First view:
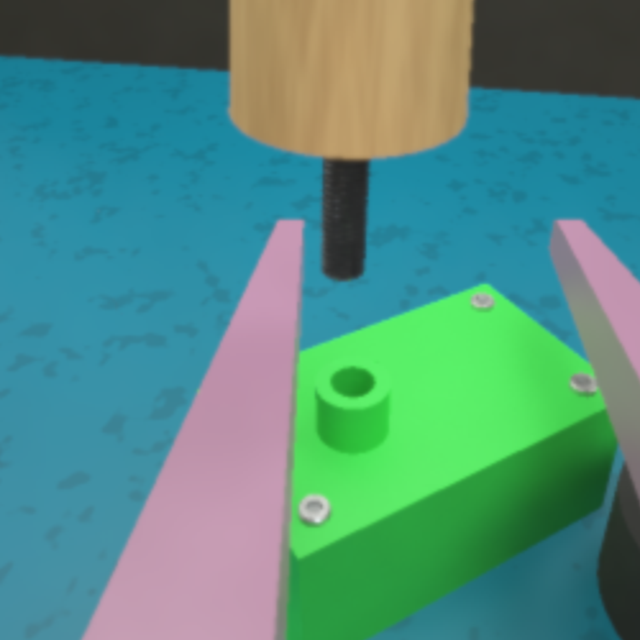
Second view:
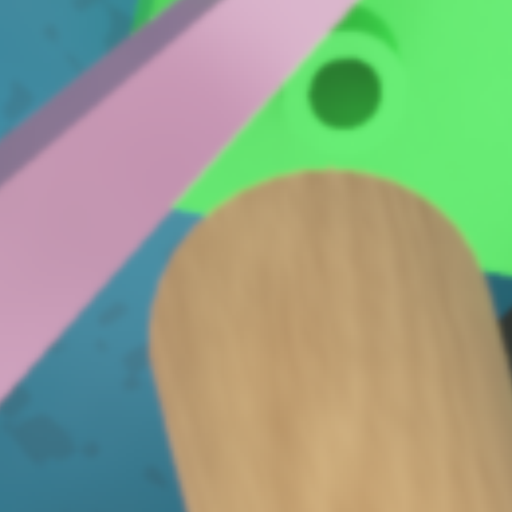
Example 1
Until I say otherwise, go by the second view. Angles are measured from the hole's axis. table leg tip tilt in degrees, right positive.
-2
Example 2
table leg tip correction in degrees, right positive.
2
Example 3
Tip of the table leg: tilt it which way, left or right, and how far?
2° to the right
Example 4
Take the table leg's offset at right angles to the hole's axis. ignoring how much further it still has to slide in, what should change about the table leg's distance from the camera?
make it closer
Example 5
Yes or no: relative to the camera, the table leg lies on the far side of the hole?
Yes
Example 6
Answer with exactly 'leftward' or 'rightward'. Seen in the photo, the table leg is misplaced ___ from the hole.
leftward
